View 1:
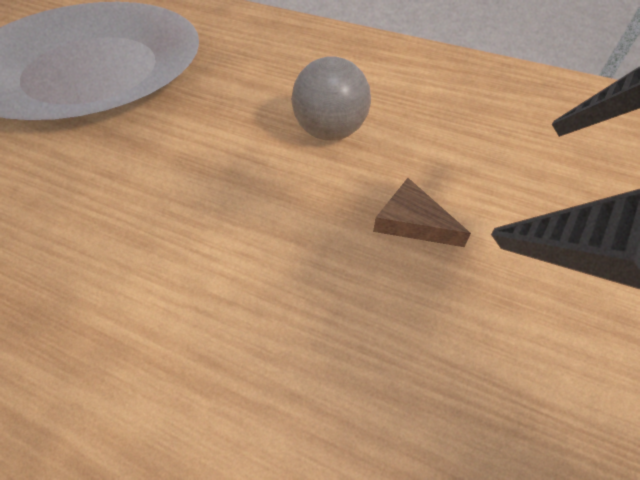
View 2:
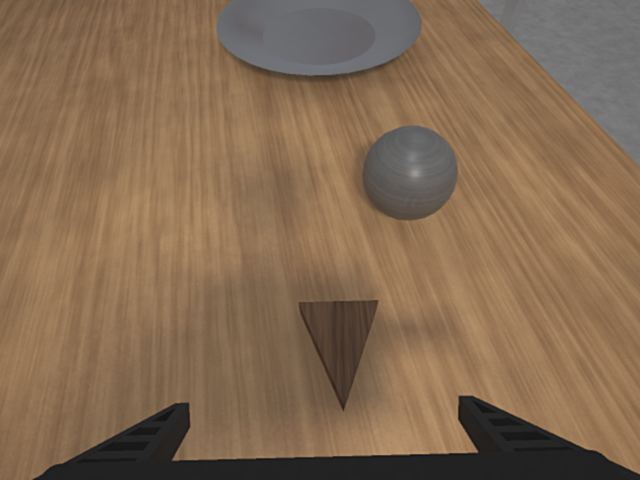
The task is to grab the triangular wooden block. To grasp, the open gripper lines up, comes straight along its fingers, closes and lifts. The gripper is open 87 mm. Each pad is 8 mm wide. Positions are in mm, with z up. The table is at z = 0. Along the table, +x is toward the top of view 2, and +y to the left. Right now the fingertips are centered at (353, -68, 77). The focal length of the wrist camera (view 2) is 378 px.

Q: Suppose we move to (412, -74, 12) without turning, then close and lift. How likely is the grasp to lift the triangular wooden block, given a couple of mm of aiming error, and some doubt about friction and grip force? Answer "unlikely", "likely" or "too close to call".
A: too close to call

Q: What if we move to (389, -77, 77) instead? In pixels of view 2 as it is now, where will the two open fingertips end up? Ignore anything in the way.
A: (232, 310) and (461, 304)
